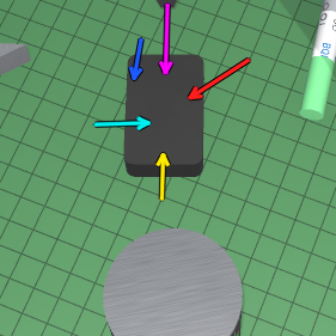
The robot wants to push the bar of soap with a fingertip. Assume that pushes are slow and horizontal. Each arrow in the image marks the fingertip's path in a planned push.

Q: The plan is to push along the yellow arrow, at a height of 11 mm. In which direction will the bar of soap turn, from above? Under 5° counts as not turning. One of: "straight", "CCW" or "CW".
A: straight
